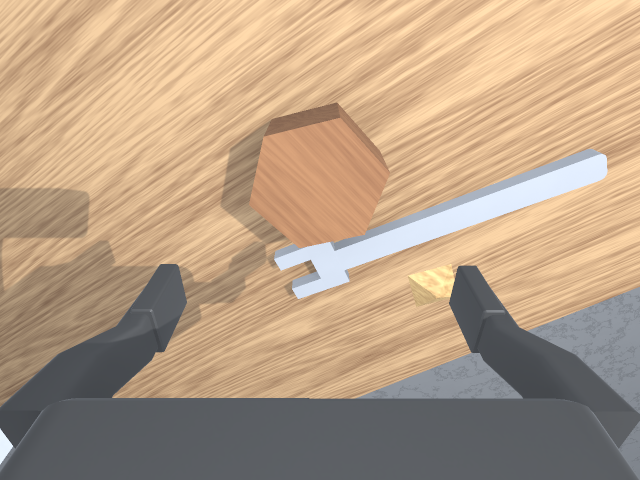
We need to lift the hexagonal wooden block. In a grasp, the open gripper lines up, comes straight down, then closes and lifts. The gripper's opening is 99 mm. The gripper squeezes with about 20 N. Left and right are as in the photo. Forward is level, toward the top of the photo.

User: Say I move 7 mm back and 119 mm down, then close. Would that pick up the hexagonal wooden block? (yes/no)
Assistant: yes
